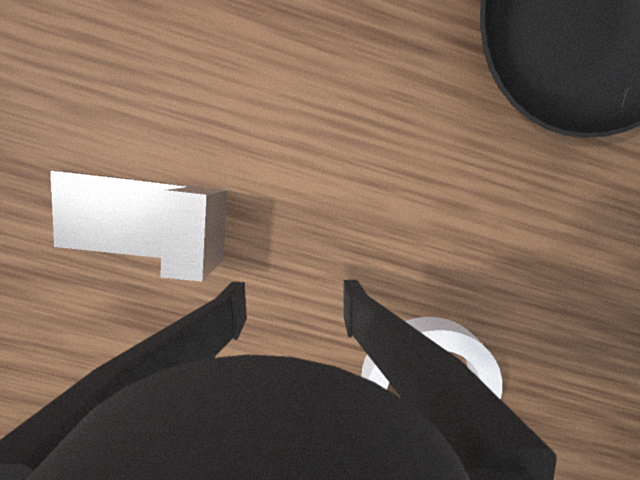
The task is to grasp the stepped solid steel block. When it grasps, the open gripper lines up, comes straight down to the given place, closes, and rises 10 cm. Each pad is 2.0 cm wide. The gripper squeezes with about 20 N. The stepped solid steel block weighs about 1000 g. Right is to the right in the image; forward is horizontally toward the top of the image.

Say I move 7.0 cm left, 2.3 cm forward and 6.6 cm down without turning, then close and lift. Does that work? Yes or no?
Yes

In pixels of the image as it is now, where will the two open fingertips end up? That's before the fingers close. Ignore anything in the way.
(160, 233) and (233, 231)

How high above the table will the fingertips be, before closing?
2.7 cm

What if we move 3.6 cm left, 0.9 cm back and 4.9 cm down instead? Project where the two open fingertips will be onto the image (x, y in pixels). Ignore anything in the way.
(205, 285) and (281, 284)

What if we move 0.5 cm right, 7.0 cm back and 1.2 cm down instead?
(264, 404) and (348, 402)
